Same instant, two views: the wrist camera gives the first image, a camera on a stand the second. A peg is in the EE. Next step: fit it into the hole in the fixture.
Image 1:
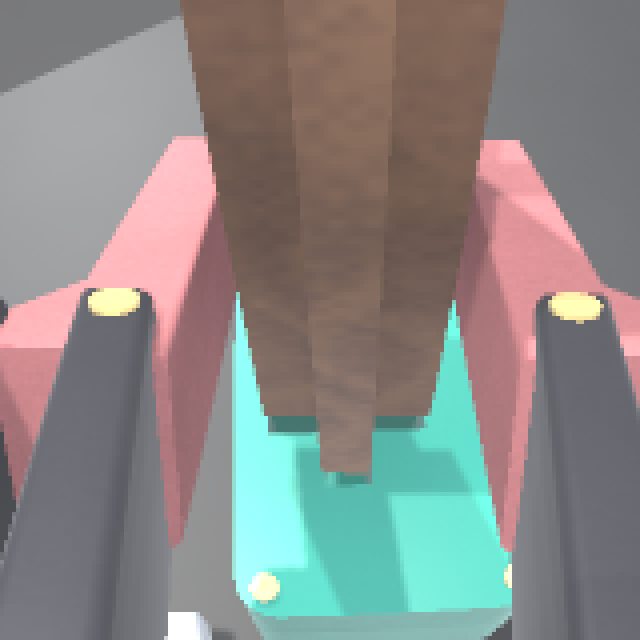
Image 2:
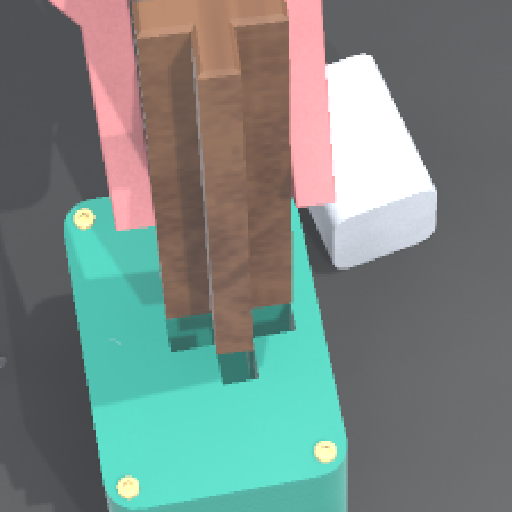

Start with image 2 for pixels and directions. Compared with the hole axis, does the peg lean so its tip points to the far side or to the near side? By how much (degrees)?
far side, 0.7°
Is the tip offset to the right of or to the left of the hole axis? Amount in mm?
left, 0.2 mm
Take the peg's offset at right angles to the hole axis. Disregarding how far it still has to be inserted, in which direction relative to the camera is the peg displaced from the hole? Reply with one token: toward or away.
away
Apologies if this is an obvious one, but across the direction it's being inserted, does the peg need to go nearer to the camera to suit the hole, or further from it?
nearer
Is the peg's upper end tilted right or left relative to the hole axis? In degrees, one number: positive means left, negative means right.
-0.6
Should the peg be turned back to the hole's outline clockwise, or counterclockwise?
counterclockwise
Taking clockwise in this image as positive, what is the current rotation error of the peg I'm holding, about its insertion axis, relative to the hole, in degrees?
+2.9°
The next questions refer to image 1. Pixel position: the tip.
x=346, y=396
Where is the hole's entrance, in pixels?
x=345, y=410
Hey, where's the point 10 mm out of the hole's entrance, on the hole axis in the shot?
x=346, y=392
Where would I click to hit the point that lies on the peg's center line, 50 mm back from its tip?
x=346, y=267
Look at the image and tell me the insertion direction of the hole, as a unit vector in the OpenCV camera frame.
[0.02, 0.52, 0.86]
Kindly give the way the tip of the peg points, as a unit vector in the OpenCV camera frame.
[0.03, 0.53, 0.85]
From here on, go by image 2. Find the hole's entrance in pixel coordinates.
x=230, y=324
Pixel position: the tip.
x=227, y=296
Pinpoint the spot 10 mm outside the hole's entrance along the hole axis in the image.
x=228, y=306
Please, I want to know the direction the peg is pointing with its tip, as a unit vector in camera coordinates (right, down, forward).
[0.00, 0.51, 0.86]
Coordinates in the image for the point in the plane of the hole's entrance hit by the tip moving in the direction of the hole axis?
x=229, y=318
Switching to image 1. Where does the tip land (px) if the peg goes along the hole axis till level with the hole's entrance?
x=346, y=417
